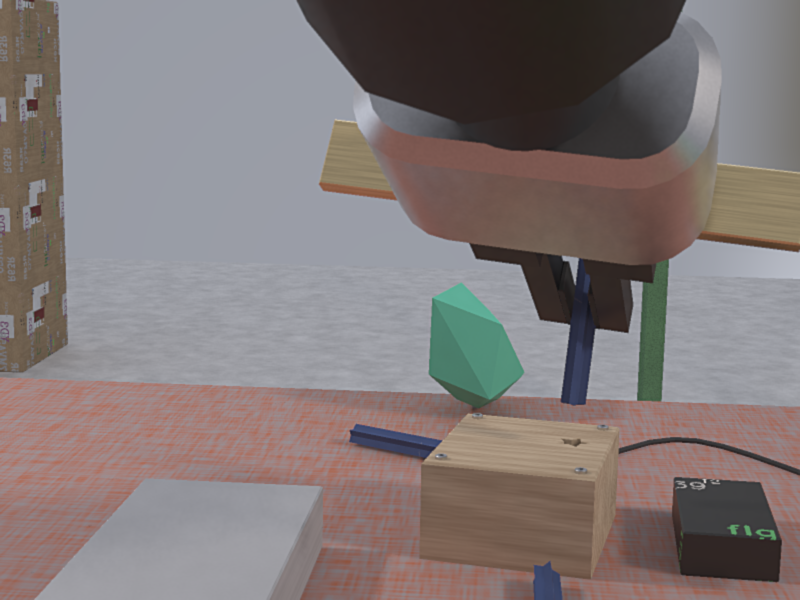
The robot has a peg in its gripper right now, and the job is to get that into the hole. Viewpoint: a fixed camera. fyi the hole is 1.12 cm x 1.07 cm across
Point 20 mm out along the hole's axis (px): (575, 387)
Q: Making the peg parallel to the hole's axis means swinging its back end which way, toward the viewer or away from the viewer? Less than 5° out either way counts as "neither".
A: neither
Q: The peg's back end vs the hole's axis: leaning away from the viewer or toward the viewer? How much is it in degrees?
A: Away, 2°
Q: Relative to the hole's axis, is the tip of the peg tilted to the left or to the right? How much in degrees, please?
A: Left, 5°
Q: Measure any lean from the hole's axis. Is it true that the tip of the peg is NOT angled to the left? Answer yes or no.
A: no
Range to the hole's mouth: 47.6 cm
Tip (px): (572, 403)
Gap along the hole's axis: 15.5 mm
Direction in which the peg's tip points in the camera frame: [-0.10, 0.98, 0.16]
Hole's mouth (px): (572, 441)
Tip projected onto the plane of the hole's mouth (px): (570, 445)
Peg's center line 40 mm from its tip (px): (586, 291)
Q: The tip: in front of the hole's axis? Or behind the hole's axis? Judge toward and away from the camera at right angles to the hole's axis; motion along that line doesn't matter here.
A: In front
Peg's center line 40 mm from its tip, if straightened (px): (576, 290)
